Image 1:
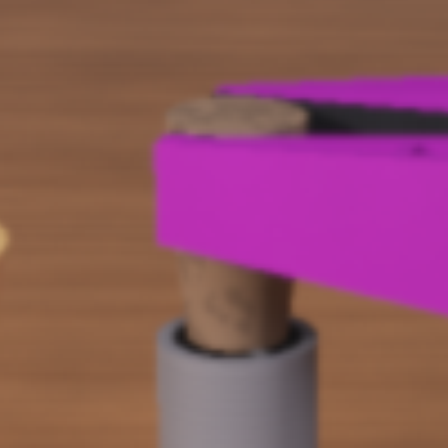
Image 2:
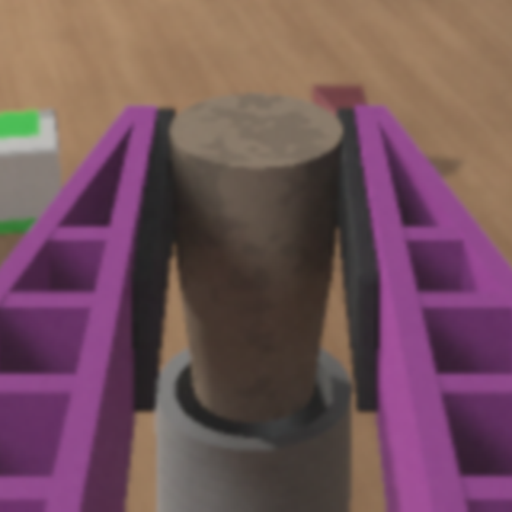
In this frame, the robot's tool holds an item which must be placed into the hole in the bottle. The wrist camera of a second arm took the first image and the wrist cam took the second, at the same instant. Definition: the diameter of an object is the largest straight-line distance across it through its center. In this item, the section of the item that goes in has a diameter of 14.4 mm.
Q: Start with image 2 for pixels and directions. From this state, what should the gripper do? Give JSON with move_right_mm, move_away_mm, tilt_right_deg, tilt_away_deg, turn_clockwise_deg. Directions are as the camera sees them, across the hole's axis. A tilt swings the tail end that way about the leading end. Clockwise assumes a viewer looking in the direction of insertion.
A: {"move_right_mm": 0.0, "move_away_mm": 0.0, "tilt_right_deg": 0, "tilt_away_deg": 0, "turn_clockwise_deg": 0}
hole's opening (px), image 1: (237, 335)
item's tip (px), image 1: (237, 334)
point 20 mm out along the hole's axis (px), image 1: (235, 163)
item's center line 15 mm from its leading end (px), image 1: (236, 205)
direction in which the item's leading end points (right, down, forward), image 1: [-0.02, 0.92, 0.39]
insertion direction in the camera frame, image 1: [-0.02, 0.92, 0.39]
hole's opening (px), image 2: (254, 387)
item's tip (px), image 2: (254, 385)
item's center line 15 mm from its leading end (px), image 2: (255, 234)
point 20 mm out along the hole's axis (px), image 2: (254, 184)
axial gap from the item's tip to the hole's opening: 0.000 m
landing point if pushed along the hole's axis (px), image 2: (254, 387)
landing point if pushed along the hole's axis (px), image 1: (237, 335)
